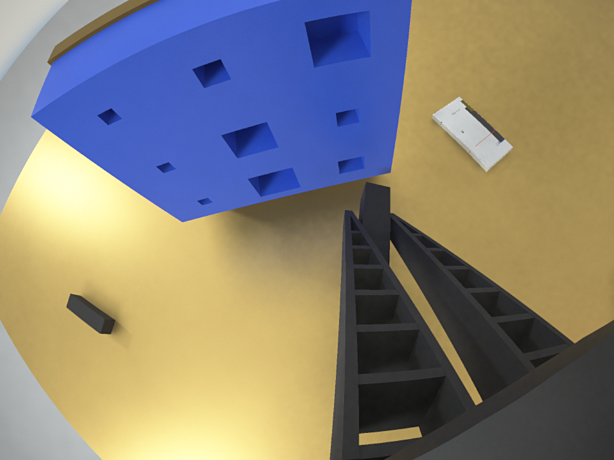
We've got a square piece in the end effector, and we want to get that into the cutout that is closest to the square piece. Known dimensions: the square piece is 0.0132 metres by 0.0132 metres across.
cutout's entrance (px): (351, 165)
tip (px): (375, 193)
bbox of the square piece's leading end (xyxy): [360, 181, 390, 204]
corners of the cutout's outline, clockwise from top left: (338, 161), (364, 156), (364, 168), (339, 174)
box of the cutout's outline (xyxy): [338, 156, 364, 174]
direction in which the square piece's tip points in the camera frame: [0.18, -0.75, 0.64]
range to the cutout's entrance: 16.9 cm
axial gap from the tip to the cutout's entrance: 14.9 mm
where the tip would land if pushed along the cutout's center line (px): (368, 169)
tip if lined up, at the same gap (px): (358, 190)
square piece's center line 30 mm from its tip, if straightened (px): (389, 246)

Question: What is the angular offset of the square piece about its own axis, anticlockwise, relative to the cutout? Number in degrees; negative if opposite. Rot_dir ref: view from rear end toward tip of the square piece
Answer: -15

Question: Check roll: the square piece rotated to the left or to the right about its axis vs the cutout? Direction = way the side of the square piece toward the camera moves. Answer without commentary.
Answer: right

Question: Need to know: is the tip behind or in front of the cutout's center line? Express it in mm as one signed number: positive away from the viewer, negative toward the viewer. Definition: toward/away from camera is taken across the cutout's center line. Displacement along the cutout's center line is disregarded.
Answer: 9.3

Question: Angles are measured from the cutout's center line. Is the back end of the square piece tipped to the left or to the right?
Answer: left

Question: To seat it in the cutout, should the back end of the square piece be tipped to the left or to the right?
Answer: right

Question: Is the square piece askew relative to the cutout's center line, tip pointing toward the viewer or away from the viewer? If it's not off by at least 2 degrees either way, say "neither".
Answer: away

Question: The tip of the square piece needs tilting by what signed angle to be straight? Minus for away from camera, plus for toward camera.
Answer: +27°

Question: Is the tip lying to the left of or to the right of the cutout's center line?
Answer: right

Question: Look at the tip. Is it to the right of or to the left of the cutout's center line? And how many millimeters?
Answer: right, 7.9 mm
